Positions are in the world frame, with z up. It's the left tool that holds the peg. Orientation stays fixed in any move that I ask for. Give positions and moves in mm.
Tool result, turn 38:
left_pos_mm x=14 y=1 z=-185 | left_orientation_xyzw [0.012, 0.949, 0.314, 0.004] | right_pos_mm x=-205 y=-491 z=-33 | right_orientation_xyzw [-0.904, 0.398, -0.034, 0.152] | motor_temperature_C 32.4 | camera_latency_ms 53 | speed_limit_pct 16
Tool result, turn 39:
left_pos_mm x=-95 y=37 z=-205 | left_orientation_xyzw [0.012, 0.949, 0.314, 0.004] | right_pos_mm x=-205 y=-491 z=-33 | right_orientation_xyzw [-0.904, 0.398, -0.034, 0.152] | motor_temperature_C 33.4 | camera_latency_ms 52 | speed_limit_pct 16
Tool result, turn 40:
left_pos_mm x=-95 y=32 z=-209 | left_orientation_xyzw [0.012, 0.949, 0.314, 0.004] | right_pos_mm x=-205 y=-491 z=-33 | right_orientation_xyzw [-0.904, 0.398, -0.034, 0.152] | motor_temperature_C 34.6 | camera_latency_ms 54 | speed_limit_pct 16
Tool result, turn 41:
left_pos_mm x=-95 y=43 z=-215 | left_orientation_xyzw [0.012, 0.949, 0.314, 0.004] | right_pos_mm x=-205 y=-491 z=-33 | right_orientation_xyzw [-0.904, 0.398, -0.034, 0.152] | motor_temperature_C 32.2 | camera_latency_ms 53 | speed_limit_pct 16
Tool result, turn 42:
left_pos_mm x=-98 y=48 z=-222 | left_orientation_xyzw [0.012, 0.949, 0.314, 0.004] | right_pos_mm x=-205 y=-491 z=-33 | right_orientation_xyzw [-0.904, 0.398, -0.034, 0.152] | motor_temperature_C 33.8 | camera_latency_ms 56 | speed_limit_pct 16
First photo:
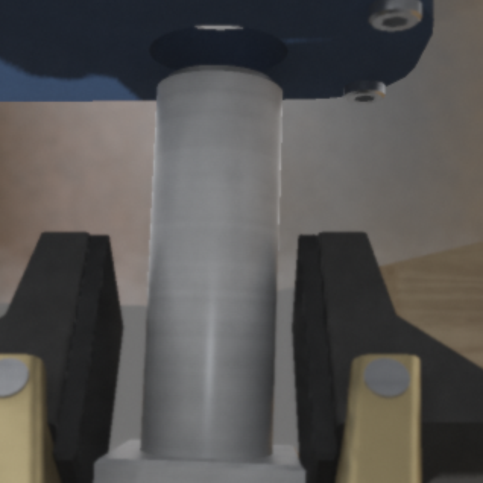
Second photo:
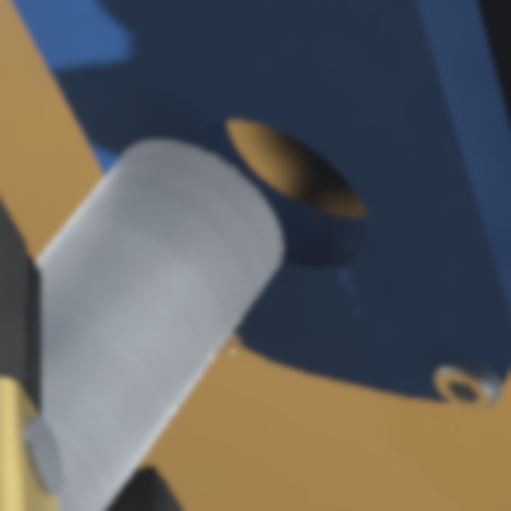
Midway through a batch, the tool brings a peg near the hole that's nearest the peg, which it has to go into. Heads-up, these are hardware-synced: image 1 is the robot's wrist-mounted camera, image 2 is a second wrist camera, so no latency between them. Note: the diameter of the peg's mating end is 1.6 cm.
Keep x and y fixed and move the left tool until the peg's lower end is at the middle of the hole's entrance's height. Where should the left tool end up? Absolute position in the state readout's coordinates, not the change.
x=-98 y=48 z=-224

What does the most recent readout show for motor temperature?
33.8 C
